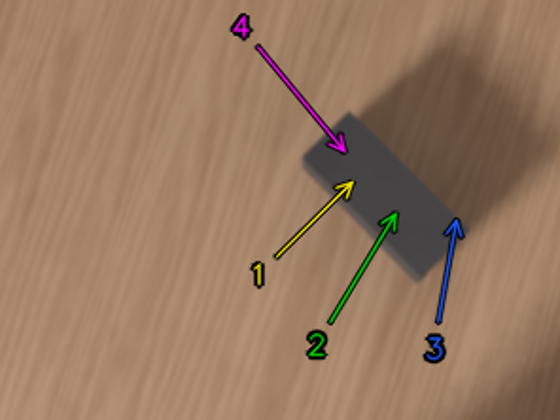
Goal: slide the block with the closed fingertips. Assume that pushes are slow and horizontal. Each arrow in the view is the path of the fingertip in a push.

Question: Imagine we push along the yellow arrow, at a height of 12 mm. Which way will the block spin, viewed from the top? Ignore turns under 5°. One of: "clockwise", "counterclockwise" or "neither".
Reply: clockwise
